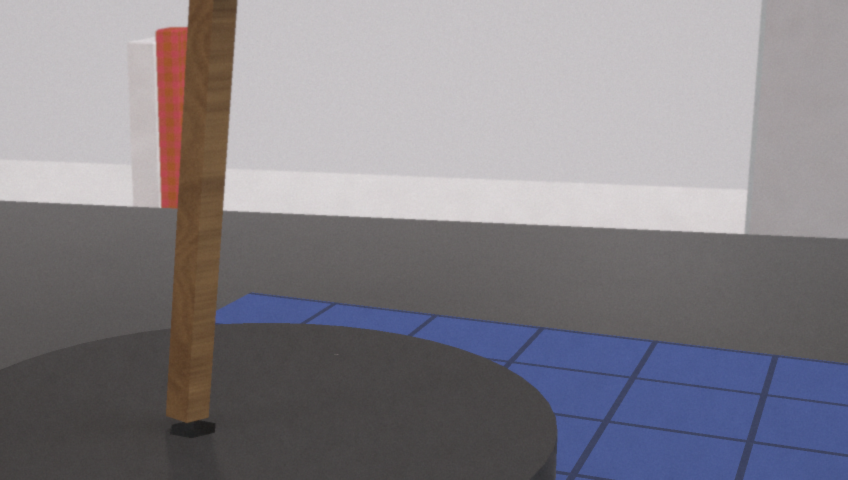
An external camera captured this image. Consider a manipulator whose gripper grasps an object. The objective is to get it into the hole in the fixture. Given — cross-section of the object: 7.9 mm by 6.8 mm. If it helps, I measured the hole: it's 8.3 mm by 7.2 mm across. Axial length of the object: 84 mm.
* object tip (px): (187, 410)
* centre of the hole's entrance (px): (193, 428)
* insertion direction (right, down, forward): [-0.02, 0.97, 0.23]
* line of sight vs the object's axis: 61°
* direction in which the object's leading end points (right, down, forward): [-0.12, 0.93, 0.35]
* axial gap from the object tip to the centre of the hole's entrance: 3 mm
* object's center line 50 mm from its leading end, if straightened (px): (178, 106)
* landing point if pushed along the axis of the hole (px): (188, 427)
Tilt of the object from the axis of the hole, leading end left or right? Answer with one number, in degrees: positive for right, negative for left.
-5
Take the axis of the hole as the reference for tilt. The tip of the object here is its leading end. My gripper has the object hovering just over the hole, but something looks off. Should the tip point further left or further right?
Further right.
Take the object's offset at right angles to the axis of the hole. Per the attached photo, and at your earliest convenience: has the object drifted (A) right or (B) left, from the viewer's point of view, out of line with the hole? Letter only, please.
B
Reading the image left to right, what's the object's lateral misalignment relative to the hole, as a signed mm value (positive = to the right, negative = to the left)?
-1 mm
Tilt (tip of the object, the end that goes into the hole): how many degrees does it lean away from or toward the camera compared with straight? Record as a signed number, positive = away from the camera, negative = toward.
8°
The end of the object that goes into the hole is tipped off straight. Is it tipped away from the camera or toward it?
away
